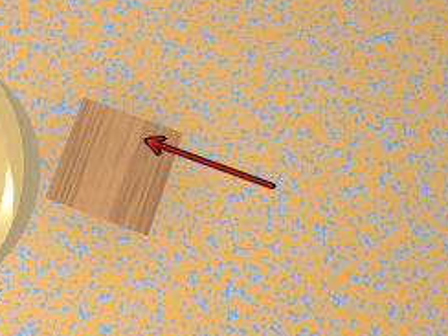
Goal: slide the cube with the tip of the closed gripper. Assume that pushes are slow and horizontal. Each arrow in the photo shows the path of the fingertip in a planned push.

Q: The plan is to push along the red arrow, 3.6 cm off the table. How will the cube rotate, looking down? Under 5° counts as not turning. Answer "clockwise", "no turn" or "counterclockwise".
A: counterclockwise
